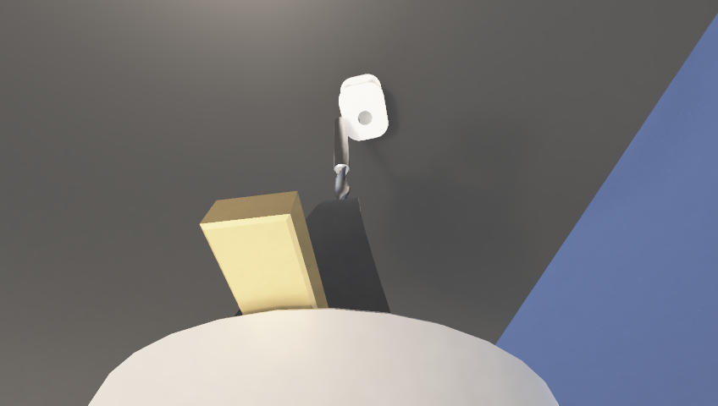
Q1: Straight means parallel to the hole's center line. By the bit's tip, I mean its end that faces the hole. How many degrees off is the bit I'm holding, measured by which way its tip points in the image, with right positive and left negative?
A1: -3°
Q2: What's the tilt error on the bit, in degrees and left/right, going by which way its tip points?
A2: 3° left
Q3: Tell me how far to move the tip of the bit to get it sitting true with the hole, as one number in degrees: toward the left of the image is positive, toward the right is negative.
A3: -3°
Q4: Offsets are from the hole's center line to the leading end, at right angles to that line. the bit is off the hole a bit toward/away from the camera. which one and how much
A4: away, 2 mm
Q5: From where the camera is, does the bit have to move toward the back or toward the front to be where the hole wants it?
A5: front
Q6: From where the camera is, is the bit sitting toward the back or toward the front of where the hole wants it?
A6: back
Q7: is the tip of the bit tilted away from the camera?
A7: no
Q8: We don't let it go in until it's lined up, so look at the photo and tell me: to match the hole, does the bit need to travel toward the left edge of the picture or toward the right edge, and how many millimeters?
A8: Toward the right edge, 13 mm
